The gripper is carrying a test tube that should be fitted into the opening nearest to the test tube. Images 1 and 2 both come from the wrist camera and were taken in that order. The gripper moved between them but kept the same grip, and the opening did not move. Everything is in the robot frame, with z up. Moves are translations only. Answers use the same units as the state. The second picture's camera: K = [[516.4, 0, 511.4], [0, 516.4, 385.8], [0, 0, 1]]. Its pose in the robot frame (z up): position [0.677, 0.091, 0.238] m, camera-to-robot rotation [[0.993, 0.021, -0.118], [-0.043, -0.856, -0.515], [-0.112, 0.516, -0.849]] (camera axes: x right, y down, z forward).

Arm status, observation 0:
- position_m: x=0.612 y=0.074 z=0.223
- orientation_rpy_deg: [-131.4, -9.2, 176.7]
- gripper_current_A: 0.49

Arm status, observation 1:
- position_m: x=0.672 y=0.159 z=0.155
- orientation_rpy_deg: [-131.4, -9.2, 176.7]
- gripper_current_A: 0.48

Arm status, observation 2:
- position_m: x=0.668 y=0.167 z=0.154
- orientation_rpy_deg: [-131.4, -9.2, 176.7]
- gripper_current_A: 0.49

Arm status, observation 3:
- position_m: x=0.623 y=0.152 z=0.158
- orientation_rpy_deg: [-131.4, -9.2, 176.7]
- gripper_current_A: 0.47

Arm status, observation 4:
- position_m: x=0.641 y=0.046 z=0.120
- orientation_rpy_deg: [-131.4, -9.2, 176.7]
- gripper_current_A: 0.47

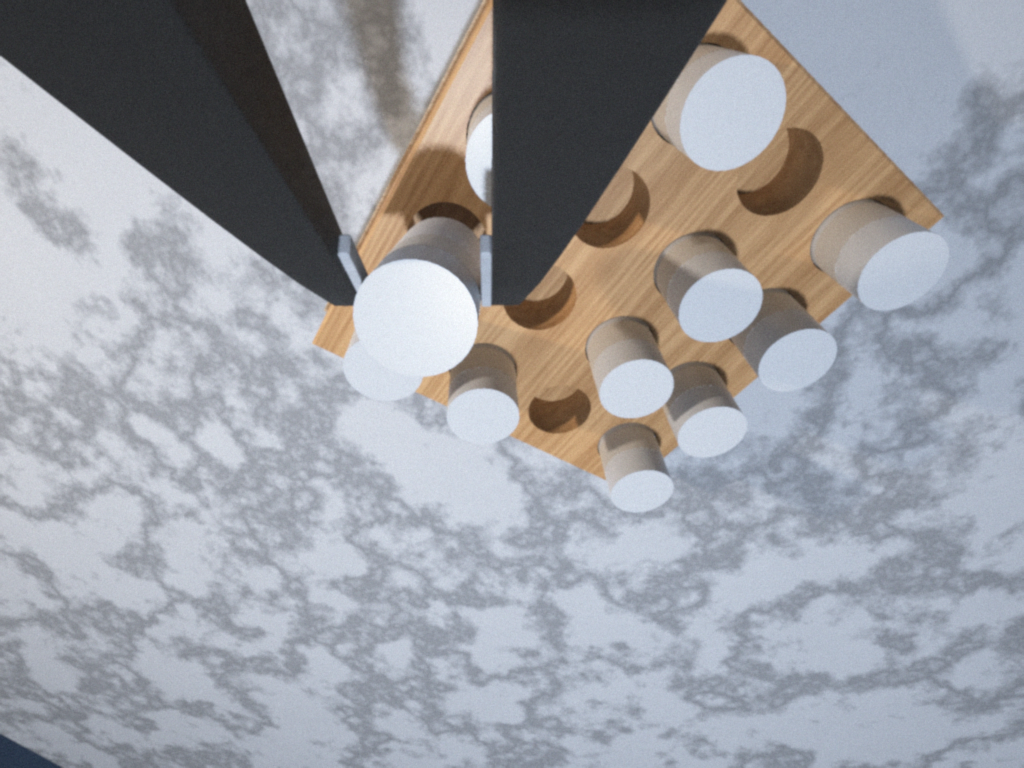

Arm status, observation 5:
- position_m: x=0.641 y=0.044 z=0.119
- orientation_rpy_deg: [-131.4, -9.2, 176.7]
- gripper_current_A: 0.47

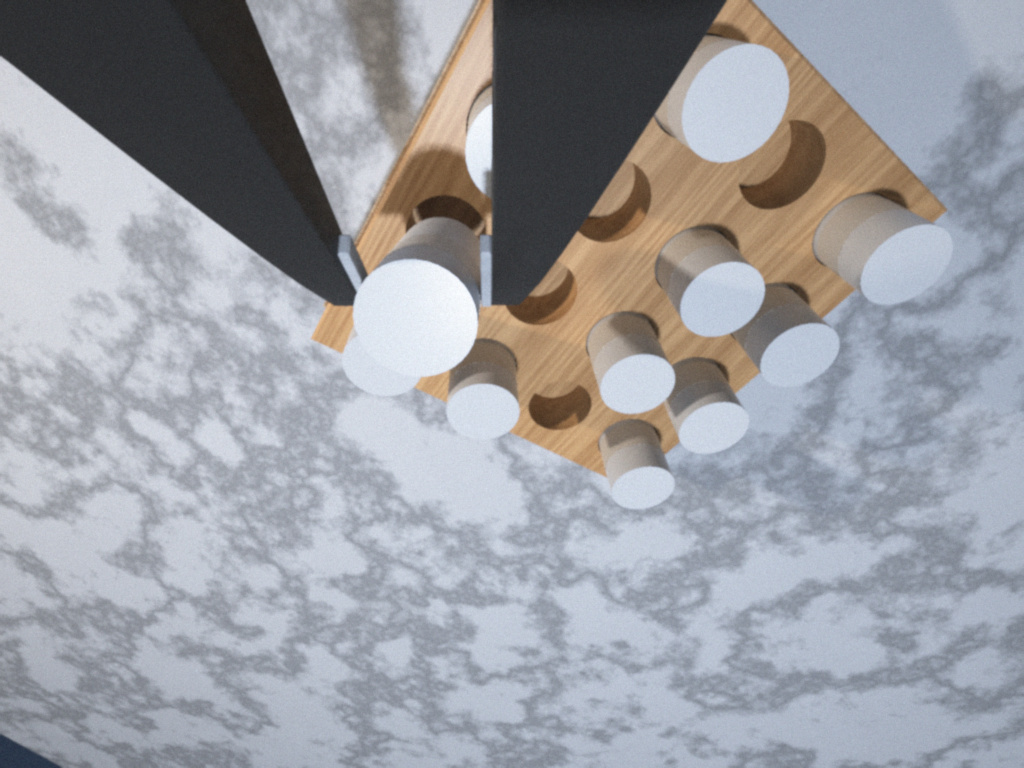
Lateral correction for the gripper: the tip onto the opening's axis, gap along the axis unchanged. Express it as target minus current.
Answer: x=0.000 y=-0.001 z=0.000
